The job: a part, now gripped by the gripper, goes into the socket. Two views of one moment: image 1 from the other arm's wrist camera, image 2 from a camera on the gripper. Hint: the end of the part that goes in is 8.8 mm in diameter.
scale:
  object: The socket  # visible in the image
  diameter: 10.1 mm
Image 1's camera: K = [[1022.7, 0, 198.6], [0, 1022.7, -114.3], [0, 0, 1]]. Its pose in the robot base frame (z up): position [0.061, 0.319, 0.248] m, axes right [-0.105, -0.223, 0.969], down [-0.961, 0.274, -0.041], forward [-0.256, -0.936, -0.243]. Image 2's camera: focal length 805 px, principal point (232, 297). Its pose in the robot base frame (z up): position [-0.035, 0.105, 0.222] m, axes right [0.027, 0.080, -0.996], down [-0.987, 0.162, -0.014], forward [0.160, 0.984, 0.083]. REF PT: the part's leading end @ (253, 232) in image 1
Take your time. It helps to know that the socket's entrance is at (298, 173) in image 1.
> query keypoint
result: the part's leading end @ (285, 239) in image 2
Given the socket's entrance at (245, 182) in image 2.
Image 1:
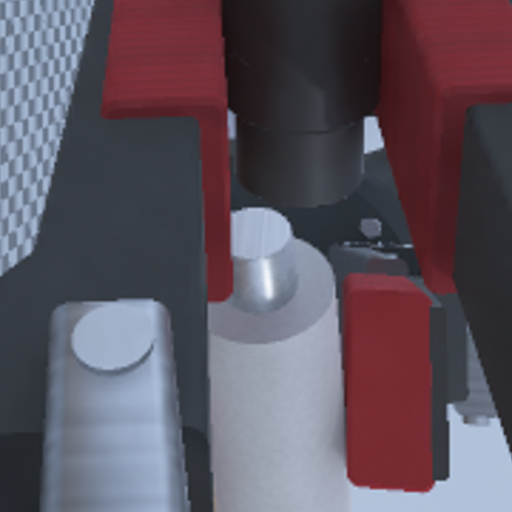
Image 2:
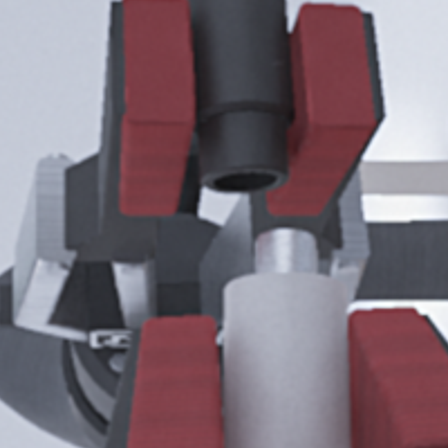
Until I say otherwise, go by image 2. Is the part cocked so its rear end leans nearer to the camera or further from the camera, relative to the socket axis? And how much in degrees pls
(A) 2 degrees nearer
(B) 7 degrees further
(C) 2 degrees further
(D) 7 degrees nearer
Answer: D
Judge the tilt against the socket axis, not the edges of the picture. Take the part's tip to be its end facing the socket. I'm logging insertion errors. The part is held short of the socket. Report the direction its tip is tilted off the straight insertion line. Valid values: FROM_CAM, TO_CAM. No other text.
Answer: FROM_CAM
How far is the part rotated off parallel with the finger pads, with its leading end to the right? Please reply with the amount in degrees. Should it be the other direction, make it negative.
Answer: +4
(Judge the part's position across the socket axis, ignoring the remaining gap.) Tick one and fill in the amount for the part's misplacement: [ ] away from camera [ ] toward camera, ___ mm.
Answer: Toward camera, 3.1 mm
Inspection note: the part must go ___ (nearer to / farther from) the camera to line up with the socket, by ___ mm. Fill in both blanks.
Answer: Farther from, 3.1 mm
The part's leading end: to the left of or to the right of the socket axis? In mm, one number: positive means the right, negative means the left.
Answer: +5.5
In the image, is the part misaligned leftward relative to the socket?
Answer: No
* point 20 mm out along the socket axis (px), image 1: (298, 330)
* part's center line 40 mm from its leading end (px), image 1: (282, 481)
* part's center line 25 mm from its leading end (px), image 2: (286, 411)
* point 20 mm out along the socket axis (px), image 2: (253, 312)
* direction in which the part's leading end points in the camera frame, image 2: [0.02, -0.96, 0.27]
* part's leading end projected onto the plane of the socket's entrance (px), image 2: (281, 173)
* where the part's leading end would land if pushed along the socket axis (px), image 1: (252, 153)
